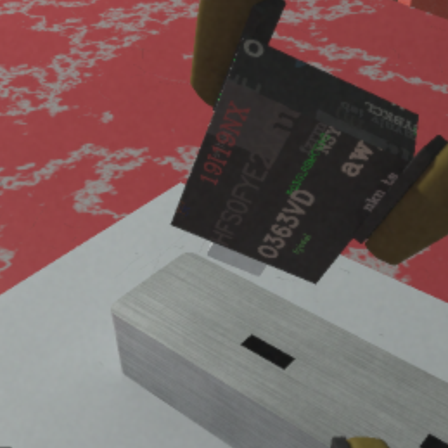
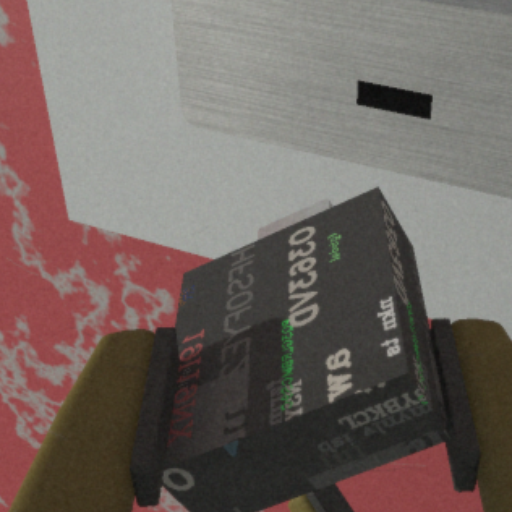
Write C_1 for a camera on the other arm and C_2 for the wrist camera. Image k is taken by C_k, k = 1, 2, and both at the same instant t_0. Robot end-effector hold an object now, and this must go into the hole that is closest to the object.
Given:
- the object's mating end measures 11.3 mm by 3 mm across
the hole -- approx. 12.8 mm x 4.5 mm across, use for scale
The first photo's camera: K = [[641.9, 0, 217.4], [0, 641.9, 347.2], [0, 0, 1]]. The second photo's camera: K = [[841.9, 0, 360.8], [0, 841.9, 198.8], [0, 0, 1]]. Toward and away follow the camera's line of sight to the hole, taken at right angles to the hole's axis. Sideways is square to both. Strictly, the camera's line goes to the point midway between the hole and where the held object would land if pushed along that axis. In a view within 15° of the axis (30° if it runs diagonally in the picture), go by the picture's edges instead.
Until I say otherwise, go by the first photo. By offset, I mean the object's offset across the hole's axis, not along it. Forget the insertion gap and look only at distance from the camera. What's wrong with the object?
Too close to the camera.

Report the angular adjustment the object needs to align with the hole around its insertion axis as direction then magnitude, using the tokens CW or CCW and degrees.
CW 28

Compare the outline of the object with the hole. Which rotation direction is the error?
Counterclockwise

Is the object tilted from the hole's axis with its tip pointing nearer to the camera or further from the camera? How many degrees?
15 degrees further

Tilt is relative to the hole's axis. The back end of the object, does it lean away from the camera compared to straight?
No

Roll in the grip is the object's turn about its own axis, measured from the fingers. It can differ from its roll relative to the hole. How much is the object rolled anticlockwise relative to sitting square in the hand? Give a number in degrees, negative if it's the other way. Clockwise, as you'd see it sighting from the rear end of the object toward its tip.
27

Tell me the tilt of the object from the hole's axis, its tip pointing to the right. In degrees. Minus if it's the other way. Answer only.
-19

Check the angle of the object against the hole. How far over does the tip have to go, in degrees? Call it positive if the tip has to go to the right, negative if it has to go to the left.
+19°

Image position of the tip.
[234, 260]

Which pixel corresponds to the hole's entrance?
[267, 351]

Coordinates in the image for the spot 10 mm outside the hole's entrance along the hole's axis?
[269, 320]

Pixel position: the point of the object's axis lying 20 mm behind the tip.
[272, 195]

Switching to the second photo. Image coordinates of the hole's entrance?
[393, 99]

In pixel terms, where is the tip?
[298, 220]

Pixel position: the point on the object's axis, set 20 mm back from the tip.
[299, 314]

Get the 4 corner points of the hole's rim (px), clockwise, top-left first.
[357, 80], [432, 94], [430, 119], [356, 104]

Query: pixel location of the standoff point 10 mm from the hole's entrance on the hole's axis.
[373, 127]

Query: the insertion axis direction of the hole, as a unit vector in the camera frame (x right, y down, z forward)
[0.35, -0.51, 0.78]

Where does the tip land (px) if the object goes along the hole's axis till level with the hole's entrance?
[366, 130]

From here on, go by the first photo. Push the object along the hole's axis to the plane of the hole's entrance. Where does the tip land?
[234, 359]
